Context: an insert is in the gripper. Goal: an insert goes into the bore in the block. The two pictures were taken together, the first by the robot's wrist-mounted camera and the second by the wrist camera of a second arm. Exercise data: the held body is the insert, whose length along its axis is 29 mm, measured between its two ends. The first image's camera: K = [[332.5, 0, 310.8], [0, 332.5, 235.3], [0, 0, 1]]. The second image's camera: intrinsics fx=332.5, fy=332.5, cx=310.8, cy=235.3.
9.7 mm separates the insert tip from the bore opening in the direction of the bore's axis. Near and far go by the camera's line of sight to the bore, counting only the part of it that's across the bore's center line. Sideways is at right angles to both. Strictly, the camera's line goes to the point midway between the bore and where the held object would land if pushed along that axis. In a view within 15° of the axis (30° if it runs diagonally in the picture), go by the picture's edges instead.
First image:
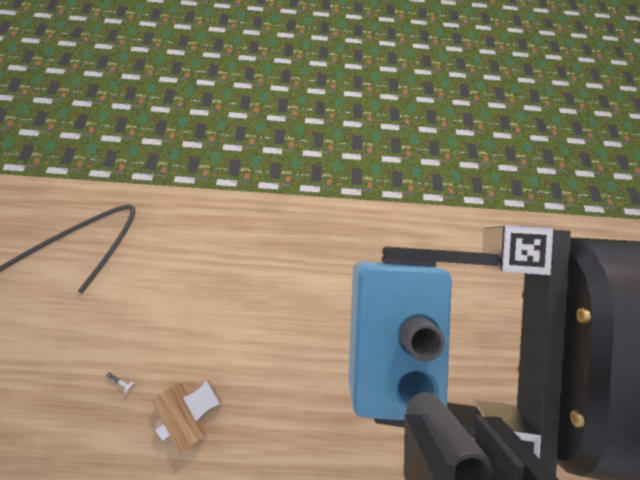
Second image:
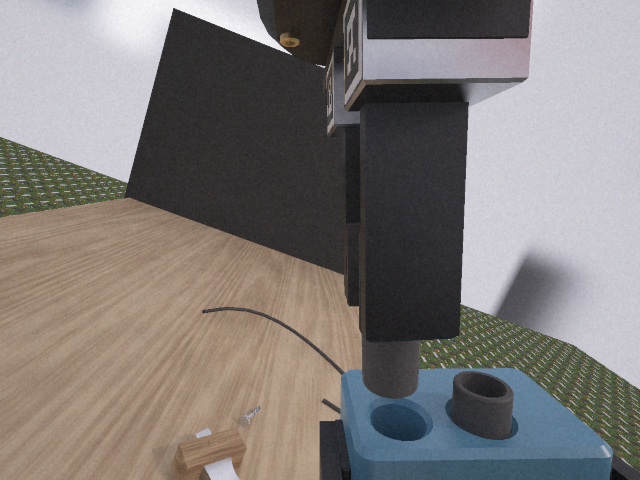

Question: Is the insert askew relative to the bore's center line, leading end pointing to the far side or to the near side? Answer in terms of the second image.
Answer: far side

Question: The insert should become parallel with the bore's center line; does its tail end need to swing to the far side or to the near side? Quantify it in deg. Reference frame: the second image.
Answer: far side, 6.4 deg

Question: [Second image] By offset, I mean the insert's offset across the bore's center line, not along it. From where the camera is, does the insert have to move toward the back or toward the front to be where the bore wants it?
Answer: back

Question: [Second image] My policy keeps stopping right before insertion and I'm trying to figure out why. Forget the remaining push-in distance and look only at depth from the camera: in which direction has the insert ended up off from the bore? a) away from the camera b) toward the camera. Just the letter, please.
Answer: b

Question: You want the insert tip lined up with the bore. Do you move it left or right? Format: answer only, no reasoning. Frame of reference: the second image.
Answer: right

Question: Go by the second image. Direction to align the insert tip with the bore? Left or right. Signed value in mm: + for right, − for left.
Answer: 2.3

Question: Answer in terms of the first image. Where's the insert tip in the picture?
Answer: (424,410)

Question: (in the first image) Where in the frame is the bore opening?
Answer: (417,390)

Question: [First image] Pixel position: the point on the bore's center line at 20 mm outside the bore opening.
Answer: (435,420)

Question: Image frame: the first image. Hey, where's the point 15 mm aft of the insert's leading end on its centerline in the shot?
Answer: (445,440)

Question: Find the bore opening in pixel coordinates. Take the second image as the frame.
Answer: (398,416)

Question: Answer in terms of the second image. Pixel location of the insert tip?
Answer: (389,379)

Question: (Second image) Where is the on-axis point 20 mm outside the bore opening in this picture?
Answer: (401,338)

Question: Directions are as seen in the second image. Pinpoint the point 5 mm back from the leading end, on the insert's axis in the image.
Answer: (389,360)

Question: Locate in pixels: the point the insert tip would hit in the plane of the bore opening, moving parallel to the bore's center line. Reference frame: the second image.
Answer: (388,416)

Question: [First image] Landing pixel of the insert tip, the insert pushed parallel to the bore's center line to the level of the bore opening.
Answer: (416,397)
